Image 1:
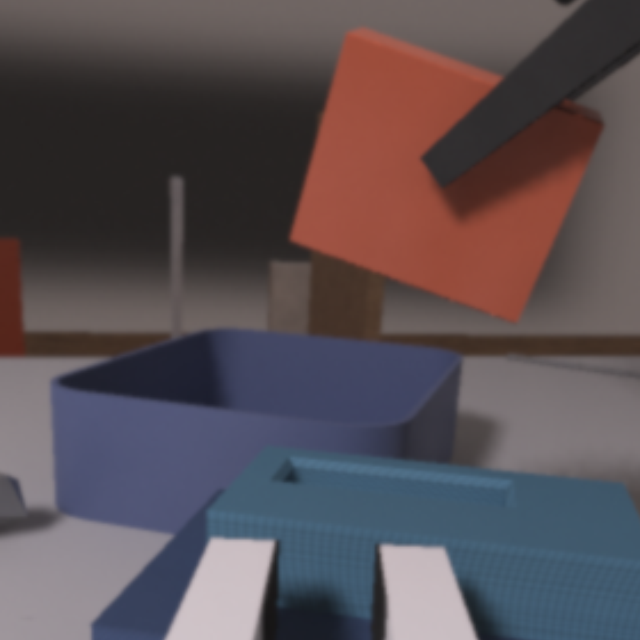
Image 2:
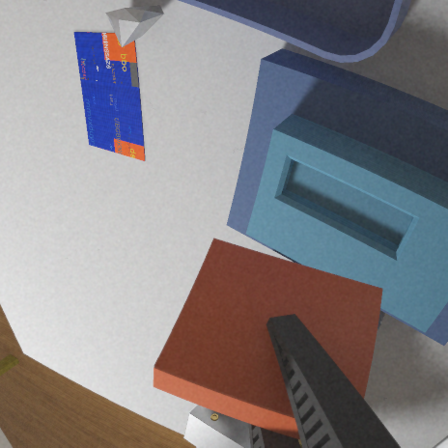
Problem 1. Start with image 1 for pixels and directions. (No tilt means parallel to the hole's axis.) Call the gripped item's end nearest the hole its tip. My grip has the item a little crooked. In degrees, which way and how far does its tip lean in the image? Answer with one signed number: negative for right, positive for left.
15°

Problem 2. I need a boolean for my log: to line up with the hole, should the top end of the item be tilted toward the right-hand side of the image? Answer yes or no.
no

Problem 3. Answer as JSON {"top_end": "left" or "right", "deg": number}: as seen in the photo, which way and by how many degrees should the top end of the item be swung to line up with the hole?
{"top_end": "left", "deg": 15}

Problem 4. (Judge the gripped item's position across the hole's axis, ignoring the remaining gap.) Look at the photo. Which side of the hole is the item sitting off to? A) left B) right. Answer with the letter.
A

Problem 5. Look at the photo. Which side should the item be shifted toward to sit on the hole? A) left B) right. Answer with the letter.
B

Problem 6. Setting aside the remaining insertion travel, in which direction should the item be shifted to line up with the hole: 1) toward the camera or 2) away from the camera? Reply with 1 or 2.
1

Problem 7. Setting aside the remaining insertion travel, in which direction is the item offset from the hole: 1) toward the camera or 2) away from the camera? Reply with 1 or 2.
2

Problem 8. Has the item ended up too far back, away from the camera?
Yes

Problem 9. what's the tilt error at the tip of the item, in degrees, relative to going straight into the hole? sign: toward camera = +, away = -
-14°

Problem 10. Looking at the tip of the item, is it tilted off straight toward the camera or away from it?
Away
